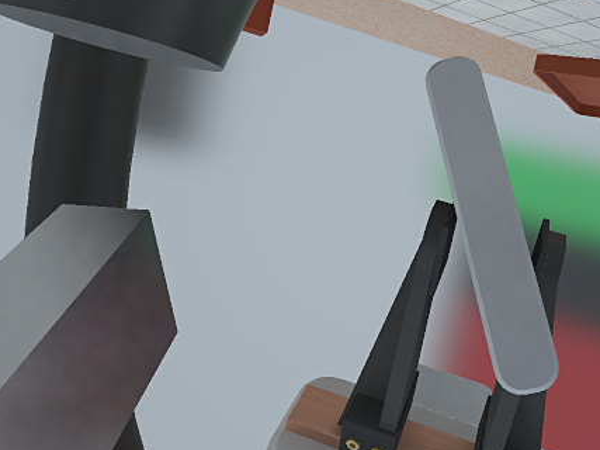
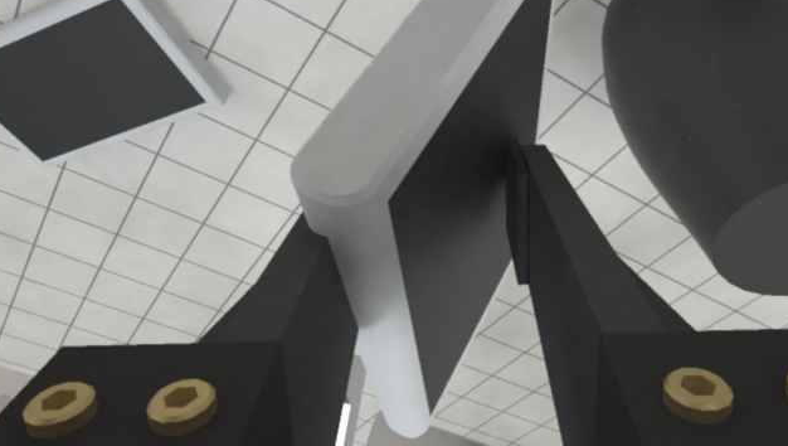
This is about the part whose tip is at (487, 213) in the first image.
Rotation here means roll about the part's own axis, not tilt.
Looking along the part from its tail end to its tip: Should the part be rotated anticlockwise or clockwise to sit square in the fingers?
Anticlockwise

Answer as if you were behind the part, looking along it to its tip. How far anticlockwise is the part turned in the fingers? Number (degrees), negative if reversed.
-28.9

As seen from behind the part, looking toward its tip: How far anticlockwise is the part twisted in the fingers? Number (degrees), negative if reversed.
-28.9

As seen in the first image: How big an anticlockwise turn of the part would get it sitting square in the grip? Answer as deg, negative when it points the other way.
-28.9
